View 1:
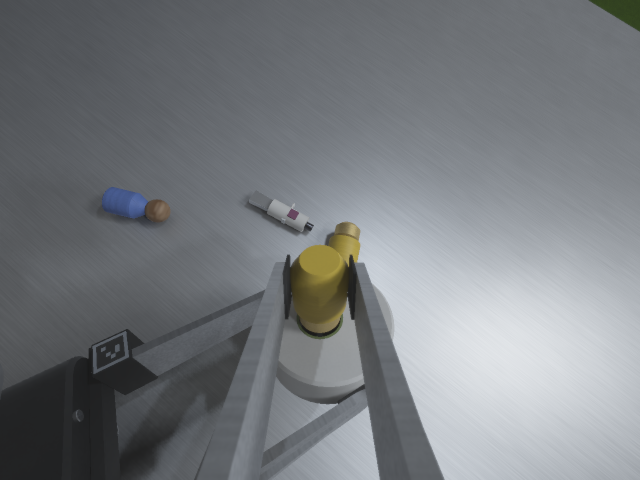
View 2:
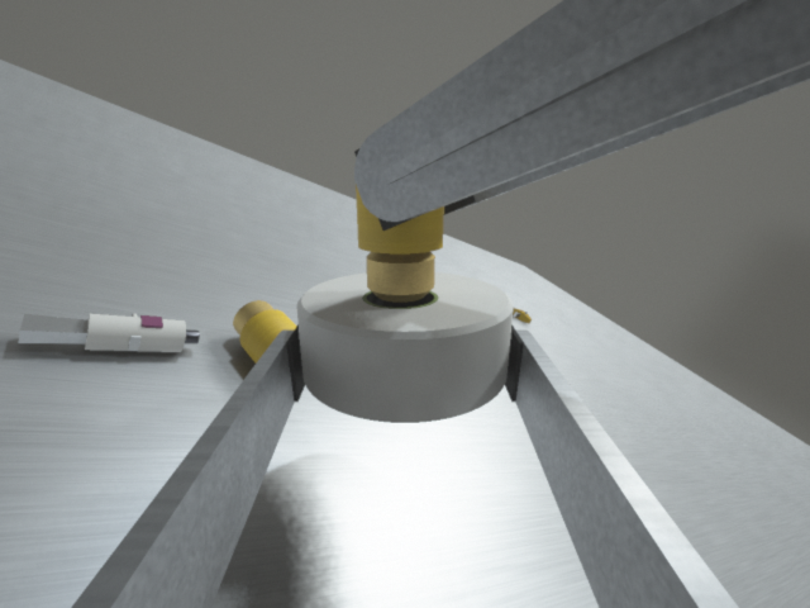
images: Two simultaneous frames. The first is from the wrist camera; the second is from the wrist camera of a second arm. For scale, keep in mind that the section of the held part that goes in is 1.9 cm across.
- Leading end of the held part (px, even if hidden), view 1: (319, 316)
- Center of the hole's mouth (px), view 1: (319, 317)
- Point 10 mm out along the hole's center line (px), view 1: (319, 305)
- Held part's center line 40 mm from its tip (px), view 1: (319, 259)
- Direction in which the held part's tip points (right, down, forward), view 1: [0.00, 0.71, 0.71]
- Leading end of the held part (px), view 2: (400, 295)
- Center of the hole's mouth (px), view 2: (400, 296)
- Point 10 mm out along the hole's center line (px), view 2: (400, 262)
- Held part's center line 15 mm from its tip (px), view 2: (400, 242)
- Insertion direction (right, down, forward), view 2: [0.00, 0.95, 0.31]
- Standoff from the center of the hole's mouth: 0.6 mm
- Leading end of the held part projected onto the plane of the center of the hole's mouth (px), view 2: (400, 297)
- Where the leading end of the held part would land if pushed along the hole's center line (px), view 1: (319, 317)
